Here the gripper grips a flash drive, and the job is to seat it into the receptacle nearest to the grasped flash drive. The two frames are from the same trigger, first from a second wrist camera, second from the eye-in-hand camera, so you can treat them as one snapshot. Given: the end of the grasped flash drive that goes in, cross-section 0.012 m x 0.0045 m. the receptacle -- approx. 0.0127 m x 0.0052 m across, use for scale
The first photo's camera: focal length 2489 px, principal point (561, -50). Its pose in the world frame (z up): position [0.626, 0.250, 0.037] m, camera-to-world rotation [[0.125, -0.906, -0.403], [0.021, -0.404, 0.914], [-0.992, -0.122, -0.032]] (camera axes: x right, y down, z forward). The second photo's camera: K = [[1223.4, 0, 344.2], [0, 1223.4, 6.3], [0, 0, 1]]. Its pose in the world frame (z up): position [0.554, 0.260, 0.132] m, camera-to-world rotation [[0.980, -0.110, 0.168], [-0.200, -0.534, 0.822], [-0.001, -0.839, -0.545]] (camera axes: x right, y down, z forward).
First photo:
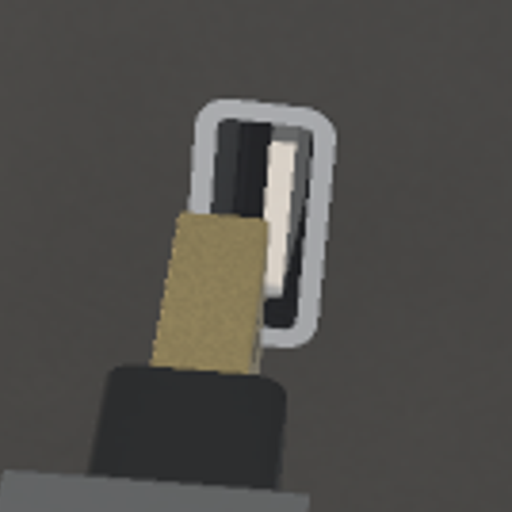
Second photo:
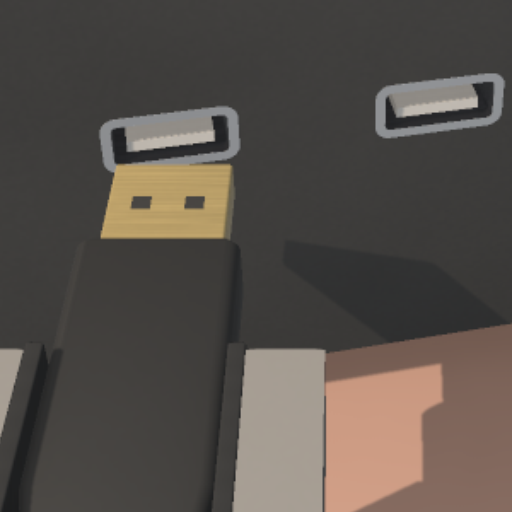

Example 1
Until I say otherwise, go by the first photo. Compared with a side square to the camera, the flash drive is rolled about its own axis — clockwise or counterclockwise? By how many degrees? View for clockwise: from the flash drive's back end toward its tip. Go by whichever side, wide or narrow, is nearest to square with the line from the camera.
counterclockwise, 4 deg
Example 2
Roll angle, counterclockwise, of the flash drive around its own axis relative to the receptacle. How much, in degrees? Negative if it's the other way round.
0
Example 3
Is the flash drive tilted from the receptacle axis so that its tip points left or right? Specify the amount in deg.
left, 4 deg
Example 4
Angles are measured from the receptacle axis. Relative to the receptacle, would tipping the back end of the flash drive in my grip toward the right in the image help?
No
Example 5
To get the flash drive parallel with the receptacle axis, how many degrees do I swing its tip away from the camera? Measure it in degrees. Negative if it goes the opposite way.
+11
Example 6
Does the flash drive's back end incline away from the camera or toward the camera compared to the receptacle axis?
away
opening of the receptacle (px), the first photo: (257, 225)
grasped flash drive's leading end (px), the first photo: (220, 300)
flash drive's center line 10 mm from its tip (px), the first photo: (197, 445)
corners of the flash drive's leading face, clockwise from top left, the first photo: (179, 208), (270, 216), (258, 386), (172, 379)
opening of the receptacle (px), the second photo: (170, 139)
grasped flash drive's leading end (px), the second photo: (176, 179)
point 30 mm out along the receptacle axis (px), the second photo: (198, 349)
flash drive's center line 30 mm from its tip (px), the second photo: (136, 428)
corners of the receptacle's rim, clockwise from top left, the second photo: (109, 128), (227, 113), (229, 150), (114, 165)
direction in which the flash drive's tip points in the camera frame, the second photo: [0.00, -0.58, 0.81]
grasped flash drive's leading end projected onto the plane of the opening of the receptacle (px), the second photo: (170, 133)
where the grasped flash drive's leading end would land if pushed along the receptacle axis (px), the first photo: (241, 224)
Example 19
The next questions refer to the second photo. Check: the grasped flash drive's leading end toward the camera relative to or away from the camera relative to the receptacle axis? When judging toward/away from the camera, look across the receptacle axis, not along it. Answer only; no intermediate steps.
toward
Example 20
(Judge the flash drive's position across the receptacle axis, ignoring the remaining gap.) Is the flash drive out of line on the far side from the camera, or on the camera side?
On the camera side, 0.9 mm.
